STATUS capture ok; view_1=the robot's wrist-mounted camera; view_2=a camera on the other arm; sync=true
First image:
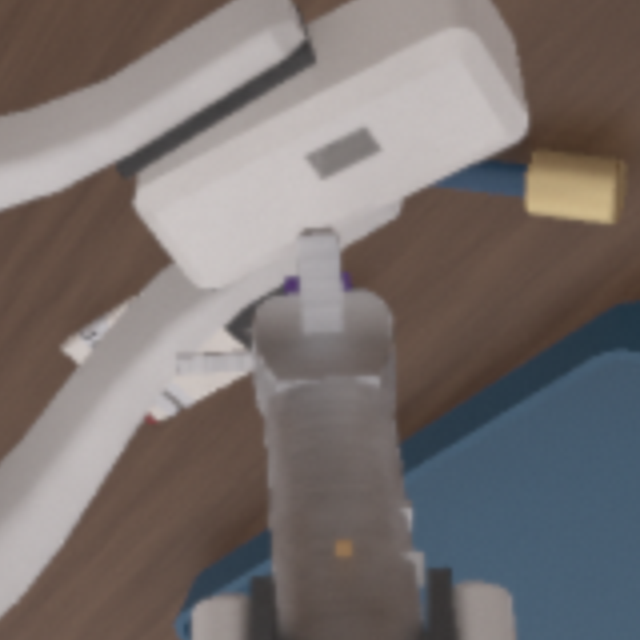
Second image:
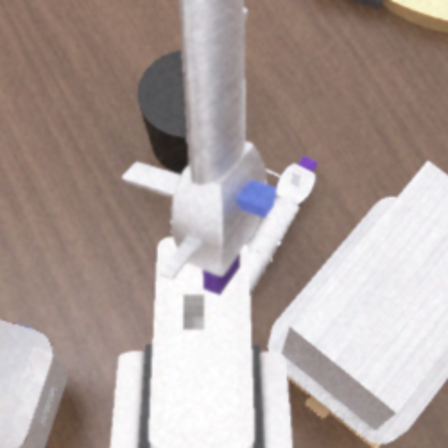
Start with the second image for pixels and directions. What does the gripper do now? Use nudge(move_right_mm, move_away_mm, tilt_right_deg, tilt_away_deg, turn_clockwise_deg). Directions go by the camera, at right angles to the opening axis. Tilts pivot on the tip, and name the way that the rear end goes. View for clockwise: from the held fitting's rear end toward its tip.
nudge(-3.4, 4.4, 2, -5, -28)
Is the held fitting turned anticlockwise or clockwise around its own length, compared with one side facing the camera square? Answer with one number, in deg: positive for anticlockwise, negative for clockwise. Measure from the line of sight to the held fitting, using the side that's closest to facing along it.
-29
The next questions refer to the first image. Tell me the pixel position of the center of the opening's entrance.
(343, 153)
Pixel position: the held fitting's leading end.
(317, 285)
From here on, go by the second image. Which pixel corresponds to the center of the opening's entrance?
(193, 312)
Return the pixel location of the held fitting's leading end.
(222, 279)
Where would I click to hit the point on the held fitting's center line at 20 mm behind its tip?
(217, 134)
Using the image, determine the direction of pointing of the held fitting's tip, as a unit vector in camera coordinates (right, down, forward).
[0.05, 0.63, 0.77]
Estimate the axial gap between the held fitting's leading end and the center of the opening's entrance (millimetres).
12.0
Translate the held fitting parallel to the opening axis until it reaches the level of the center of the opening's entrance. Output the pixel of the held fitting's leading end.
(220, 340)
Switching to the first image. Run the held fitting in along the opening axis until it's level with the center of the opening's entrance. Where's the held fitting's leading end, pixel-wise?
(318, 205)
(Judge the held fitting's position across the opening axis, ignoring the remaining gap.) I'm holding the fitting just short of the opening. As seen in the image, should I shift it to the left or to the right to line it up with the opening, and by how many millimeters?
To the right, 2.1 mm
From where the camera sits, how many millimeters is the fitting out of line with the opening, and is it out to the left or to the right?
2.1 mm, to the left
